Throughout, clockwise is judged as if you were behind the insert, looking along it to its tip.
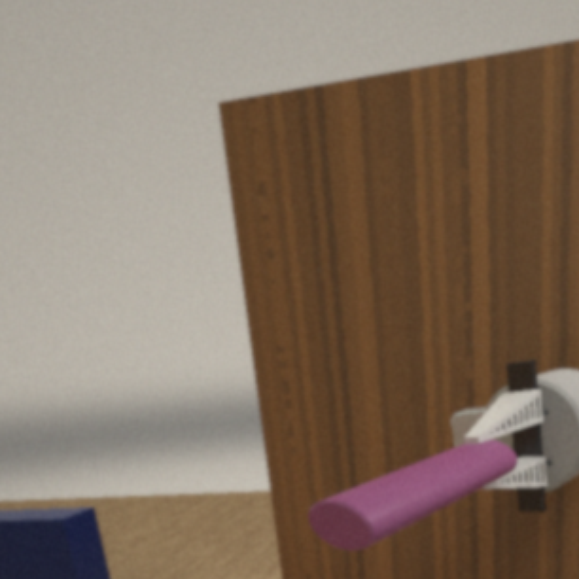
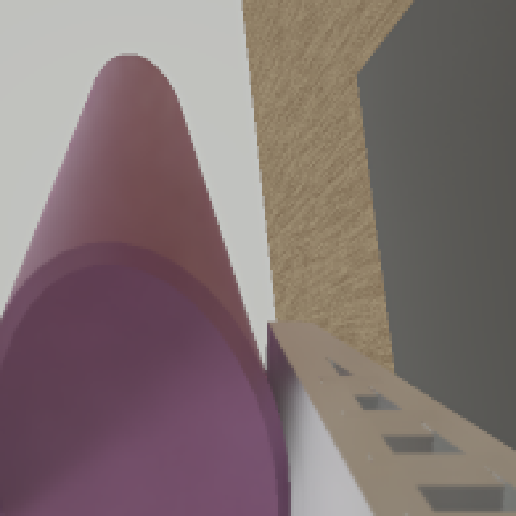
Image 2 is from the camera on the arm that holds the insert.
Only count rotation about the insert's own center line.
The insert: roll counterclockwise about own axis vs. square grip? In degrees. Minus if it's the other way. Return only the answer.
10
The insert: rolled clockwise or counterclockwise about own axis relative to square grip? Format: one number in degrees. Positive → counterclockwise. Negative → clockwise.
10
